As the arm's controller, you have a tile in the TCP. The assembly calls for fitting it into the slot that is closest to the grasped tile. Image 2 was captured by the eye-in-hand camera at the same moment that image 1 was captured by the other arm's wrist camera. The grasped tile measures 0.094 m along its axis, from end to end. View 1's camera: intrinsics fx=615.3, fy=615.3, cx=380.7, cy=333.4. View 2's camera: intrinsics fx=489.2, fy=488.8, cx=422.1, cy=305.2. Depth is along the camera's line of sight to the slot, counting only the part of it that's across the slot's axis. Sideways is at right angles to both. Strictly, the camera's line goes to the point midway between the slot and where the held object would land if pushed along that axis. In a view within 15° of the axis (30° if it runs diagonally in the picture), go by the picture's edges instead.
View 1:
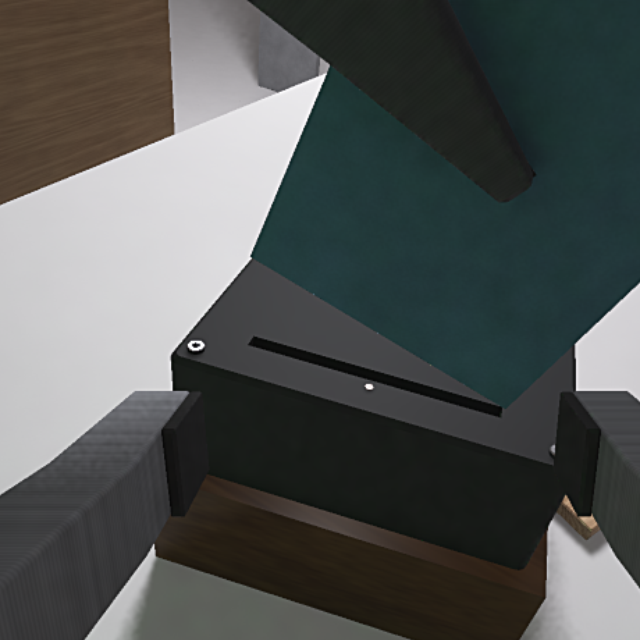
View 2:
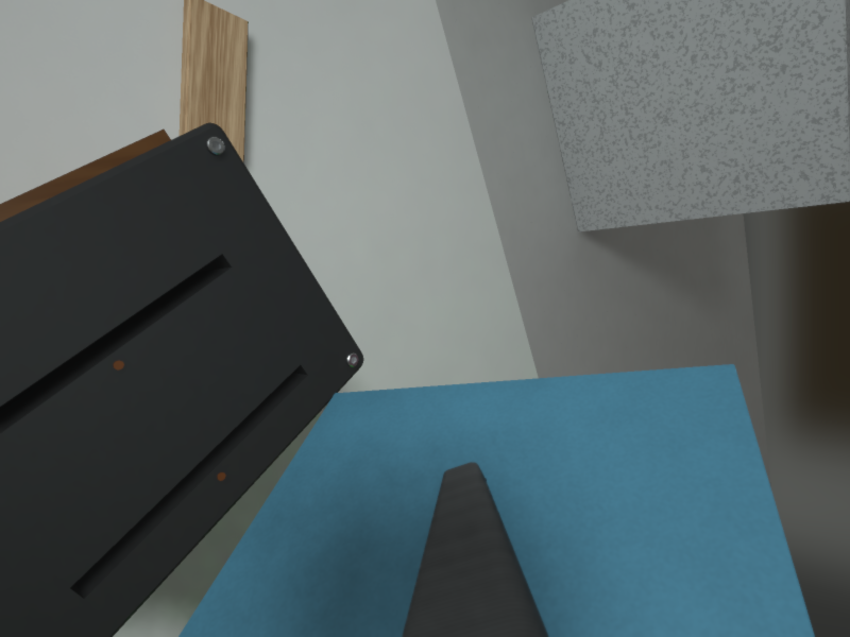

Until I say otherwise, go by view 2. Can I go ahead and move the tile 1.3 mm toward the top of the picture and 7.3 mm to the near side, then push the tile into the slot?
Not yet. Swing the tile's rear end 16° toward the bottom of the picture and 9° to the near side, pivoting on its leading end. Roll it 2° counterclockwise, as seen from its rear end. Then make that move, and guide it straight in.

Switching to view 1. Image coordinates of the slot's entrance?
(373, 375)

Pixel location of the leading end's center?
(382, 330)

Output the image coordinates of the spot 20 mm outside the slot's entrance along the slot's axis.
(386, 314)

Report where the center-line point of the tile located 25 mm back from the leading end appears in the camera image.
(436, 253)

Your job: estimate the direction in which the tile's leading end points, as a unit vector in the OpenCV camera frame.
[-0.43, 0.61, 0.66]

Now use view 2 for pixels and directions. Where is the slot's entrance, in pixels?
(209, 463)

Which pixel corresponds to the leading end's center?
(270, 503)

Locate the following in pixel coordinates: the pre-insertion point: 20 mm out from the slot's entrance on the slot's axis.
(248, 483)

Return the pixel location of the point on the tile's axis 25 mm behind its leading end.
(363, 508)

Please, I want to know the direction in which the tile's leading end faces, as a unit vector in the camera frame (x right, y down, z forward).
[-0.88, 0.14, 0.45]

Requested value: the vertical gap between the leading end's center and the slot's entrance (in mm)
20.8

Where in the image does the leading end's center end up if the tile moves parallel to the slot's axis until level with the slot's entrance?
(229, 480)

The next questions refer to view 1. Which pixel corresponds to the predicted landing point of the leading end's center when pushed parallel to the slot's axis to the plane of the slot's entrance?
(369, 395)
